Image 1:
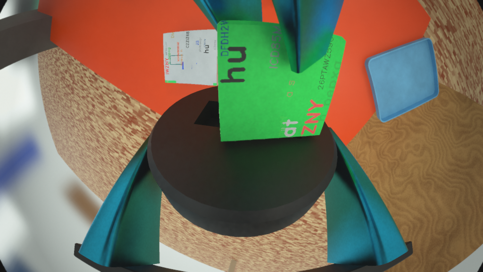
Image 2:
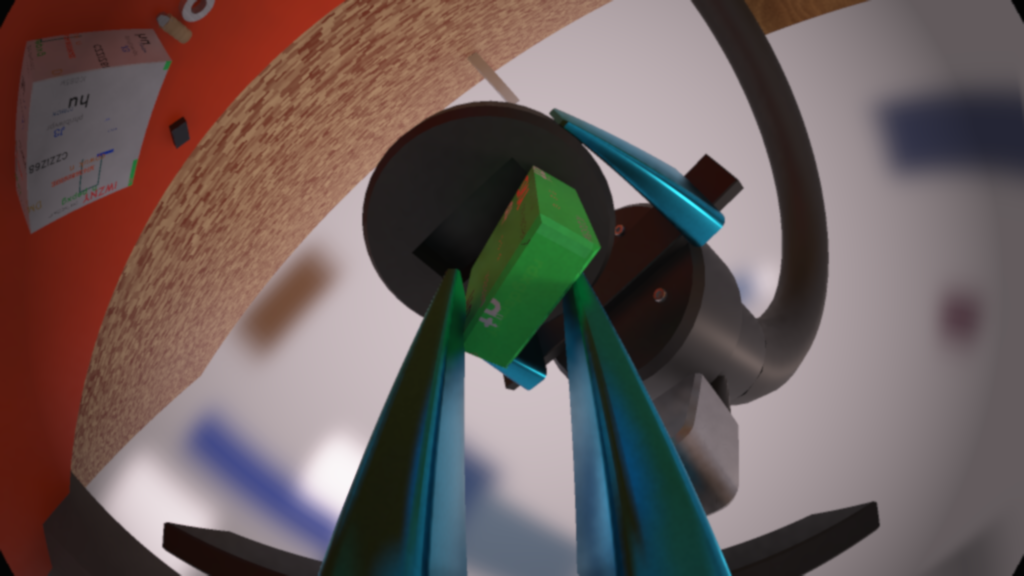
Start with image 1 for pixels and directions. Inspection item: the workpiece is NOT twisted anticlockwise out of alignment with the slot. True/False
False
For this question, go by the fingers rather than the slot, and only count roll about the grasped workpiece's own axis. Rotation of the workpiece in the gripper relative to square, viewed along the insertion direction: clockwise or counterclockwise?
Clockwise
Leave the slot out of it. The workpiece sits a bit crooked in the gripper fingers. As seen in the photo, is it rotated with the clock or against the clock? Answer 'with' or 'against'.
with
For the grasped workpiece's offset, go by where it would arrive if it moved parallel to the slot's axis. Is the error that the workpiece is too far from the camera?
No
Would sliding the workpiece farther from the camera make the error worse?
No
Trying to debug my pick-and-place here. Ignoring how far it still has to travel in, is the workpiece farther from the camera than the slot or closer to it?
Closer
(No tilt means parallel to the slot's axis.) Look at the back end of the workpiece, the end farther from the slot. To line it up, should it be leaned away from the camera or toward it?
Toward it
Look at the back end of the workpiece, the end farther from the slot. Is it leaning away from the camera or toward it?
Away
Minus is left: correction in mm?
-7.8 mm
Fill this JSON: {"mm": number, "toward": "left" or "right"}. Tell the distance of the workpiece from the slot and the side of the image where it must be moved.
{"mm": 7.8, "toward": "left"}
